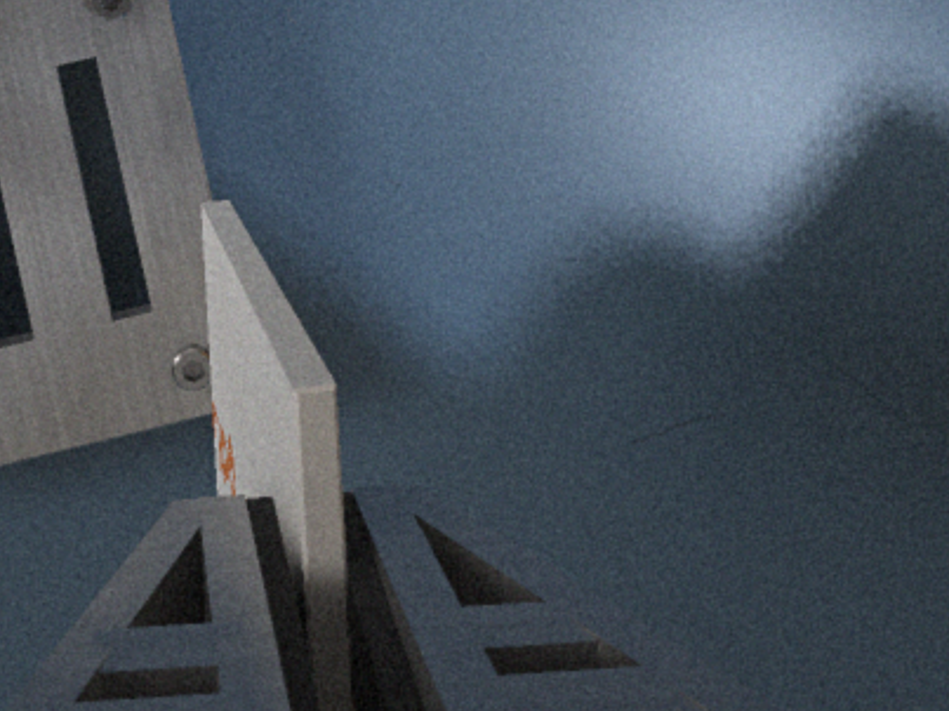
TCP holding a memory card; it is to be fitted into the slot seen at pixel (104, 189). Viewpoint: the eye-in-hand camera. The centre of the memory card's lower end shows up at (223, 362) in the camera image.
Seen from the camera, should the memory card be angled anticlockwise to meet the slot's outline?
Yes
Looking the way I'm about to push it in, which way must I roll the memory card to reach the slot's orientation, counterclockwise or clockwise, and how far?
Counterclockwise, 9°.
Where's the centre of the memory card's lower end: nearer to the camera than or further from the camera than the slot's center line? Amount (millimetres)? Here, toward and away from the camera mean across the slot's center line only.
Further, 5.7 mm
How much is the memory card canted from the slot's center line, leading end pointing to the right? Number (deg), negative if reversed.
-3
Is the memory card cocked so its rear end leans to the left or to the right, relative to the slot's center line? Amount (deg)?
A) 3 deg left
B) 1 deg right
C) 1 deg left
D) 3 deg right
D
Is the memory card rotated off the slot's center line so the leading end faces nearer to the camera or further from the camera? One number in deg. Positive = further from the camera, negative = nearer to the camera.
1
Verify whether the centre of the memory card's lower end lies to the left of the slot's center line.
No
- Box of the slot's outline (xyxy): [55, 56, 152, 321]
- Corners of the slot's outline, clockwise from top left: (55, 65), (95, 56), (152, 311), (112, 321)
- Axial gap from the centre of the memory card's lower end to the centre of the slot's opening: 29.2 mm
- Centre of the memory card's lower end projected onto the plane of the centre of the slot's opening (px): (190, 233)
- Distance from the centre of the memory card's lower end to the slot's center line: 9.7 mm
